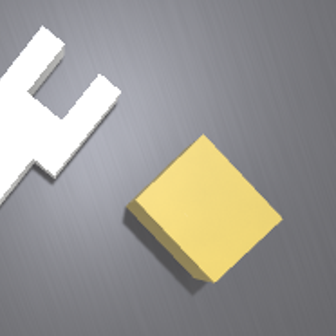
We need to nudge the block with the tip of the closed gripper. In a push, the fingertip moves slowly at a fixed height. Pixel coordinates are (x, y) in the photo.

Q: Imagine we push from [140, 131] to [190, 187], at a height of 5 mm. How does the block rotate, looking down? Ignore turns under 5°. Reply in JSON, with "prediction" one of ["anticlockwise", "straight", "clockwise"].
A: {"prediction": "clockwise"}
